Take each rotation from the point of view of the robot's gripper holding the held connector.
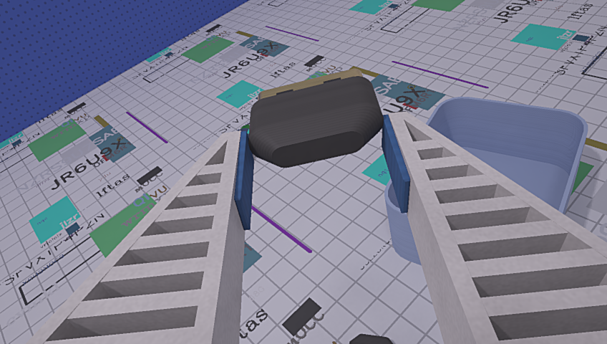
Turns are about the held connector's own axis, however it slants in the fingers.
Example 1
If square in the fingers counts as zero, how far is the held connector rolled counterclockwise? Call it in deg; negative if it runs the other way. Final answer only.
7
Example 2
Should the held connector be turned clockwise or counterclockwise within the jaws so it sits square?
clockwise
